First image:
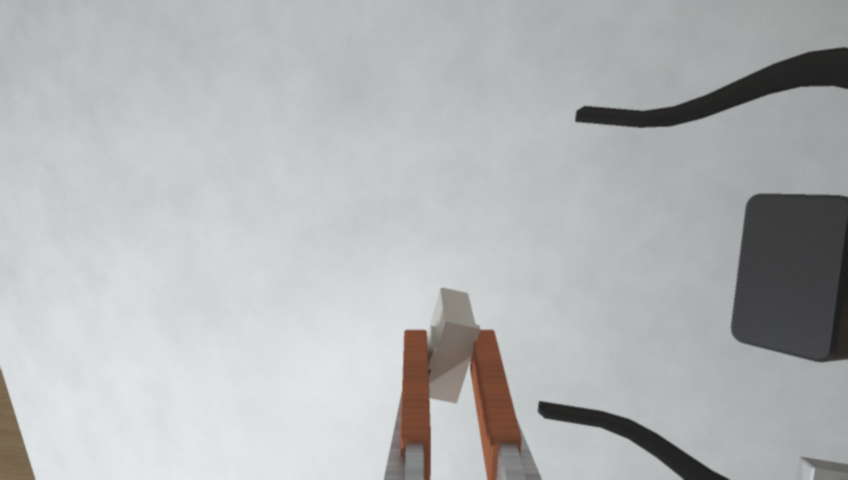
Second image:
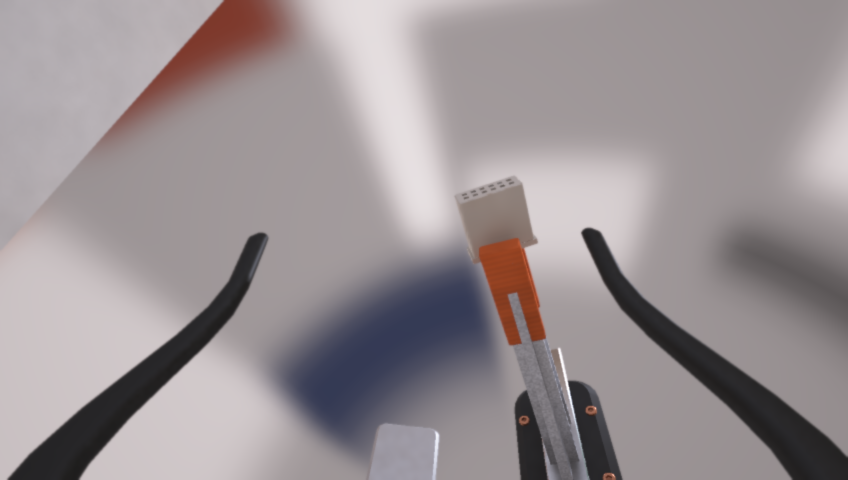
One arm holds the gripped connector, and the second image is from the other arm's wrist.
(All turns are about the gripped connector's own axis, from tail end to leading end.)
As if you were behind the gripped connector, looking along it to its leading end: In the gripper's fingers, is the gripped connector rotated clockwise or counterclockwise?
clockwise
